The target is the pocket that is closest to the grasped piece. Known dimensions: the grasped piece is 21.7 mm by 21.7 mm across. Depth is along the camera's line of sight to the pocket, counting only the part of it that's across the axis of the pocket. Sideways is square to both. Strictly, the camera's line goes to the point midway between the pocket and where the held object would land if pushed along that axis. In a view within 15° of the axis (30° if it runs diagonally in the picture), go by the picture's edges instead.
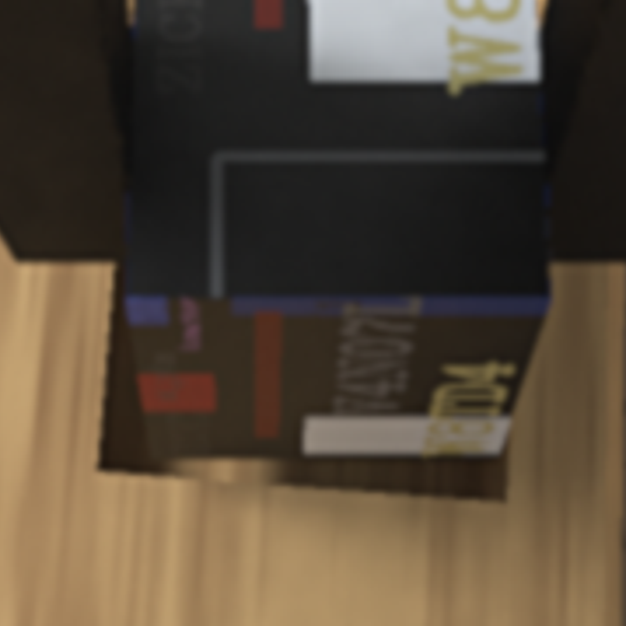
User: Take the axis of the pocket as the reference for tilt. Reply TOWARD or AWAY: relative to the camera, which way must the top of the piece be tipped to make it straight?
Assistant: TOWARD
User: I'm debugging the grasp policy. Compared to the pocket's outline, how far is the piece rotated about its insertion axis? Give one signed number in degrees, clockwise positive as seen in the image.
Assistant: -3°
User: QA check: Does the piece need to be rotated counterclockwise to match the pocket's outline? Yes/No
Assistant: No
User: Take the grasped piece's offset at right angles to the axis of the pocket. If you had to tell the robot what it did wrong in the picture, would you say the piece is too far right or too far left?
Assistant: I'd say it's too far right.
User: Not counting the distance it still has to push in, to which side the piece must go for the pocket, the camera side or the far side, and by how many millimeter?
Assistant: To the far side, 1 mm.
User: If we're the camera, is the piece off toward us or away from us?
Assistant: toward us
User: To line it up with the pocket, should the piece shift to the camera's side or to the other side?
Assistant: the other side
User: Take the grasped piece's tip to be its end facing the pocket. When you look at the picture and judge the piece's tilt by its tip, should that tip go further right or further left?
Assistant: The tip should go further left.
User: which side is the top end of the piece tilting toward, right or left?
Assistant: left
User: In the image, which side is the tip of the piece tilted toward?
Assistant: Right
